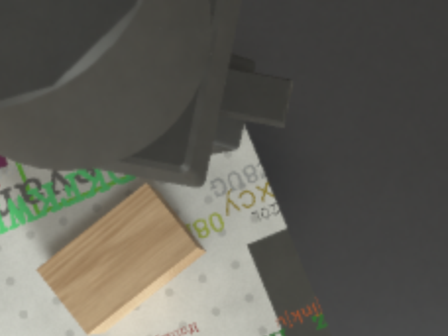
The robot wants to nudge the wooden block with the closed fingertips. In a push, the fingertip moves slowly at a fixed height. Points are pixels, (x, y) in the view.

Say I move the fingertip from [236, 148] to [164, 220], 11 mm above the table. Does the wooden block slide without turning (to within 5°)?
Yes.
